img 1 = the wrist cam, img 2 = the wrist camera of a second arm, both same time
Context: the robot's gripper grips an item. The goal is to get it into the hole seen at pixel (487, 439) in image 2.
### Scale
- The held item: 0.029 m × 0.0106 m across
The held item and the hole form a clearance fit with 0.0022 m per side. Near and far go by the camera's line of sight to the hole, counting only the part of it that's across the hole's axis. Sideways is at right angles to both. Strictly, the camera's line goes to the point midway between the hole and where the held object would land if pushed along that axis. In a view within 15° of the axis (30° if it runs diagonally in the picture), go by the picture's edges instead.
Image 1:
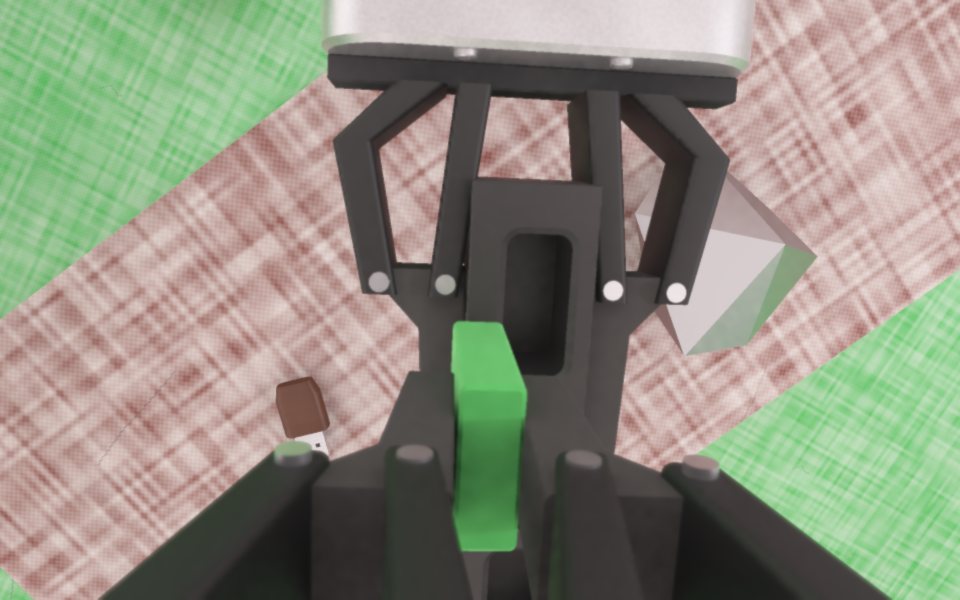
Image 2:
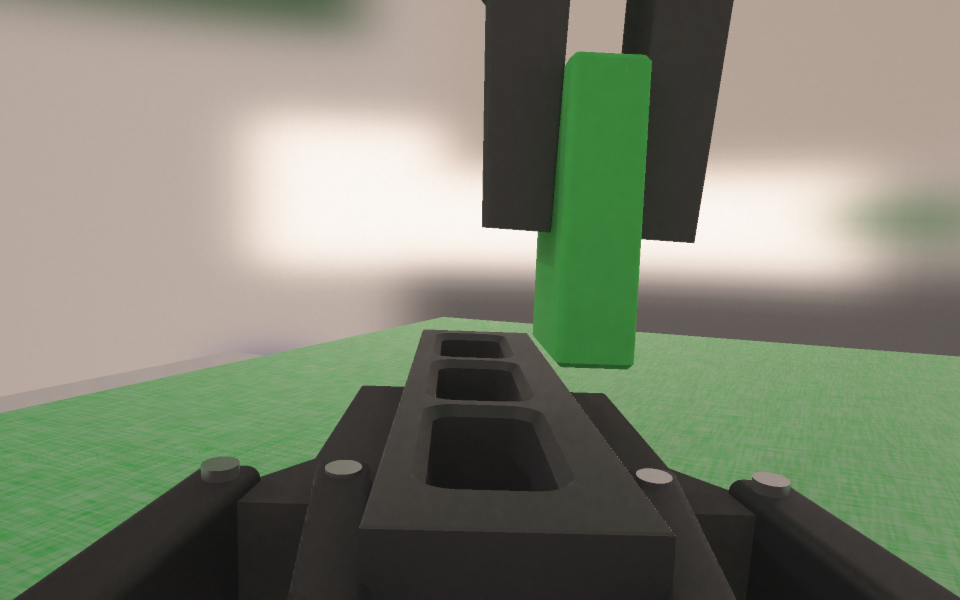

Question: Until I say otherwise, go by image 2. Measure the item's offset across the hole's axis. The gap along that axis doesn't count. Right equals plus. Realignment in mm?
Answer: -11.8 mm

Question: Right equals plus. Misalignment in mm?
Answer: 11.8 mm

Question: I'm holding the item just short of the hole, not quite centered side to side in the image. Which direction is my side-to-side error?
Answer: Rightward.

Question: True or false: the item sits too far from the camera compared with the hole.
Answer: True

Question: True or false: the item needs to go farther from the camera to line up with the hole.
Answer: False

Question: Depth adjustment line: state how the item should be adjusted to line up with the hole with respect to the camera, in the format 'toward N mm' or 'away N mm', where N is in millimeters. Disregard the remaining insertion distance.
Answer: toward 17.3 mm
